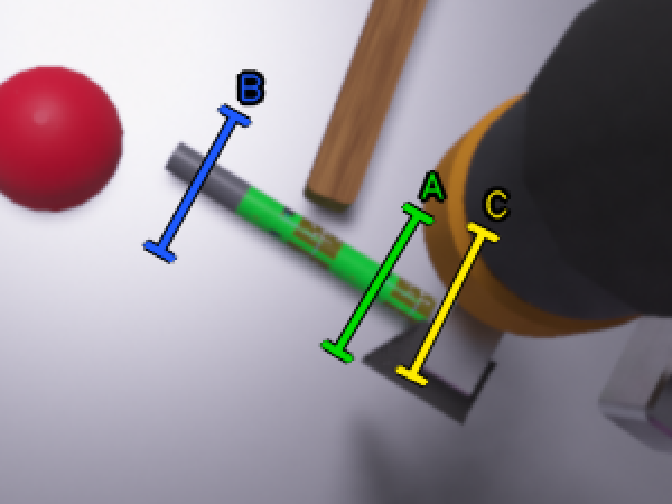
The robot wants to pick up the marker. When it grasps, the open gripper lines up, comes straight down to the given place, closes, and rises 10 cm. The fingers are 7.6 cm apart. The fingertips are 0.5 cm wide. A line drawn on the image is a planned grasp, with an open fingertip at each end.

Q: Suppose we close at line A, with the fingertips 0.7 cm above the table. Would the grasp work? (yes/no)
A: yes
